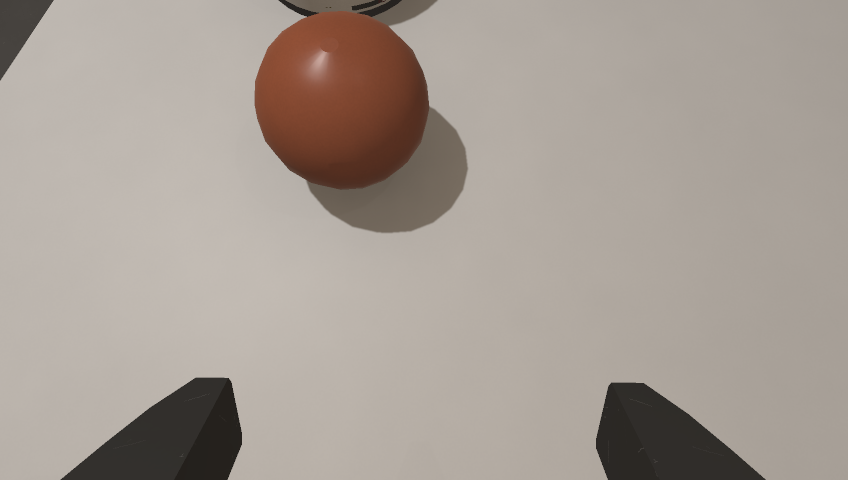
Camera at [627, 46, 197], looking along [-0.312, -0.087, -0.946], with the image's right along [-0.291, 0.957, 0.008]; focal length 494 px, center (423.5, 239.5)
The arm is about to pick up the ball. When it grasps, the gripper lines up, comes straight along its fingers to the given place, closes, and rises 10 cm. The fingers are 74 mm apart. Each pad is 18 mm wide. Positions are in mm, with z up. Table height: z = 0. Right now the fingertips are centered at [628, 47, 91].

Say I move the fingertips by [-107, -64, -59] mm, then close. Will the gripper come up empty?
No
